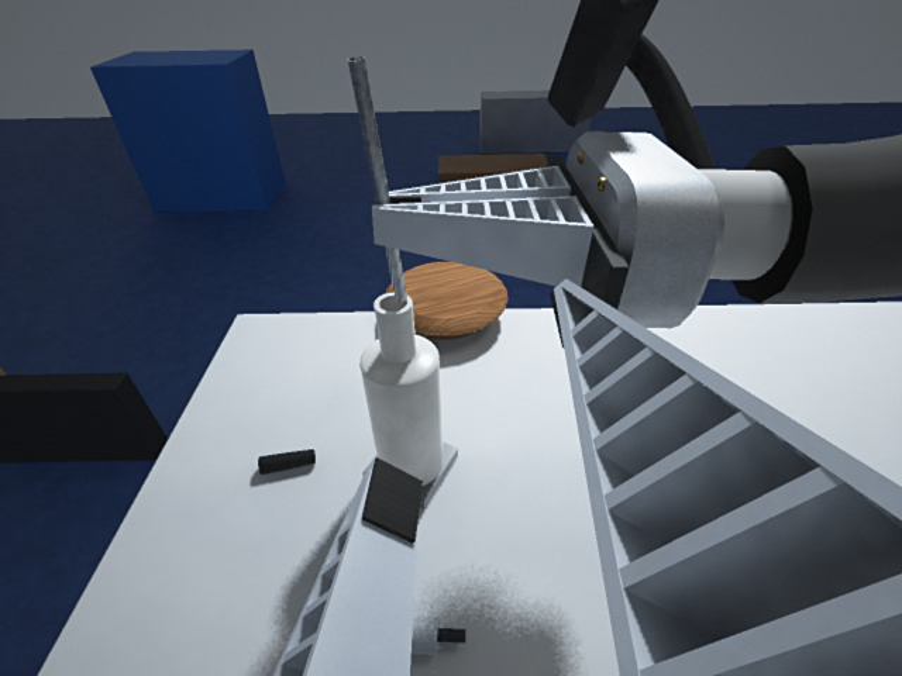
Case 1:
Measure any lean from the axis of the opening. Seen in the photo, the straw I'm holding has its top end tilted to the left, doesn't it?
Yes
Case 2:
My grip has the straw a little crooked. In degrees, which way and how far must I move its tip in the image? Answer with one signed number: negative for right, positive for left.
4°
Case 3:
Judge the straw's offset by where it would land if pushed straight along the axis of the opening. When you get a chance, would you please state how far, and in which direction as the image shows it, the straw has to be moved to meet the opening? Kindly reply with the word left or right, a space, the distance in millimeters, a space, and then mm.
left 4.2 mm
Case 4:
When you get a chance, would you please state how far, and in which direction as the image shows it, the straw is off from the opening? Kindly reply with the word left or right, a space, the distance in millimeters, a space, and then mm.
right 4.2 mm
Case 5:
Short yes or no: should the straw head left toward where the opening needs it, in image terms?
Yes
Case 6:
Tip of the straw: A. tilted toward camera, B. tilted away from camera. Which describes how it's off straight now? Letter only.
B
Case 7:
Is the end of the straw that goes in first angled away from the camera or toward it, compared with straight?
away
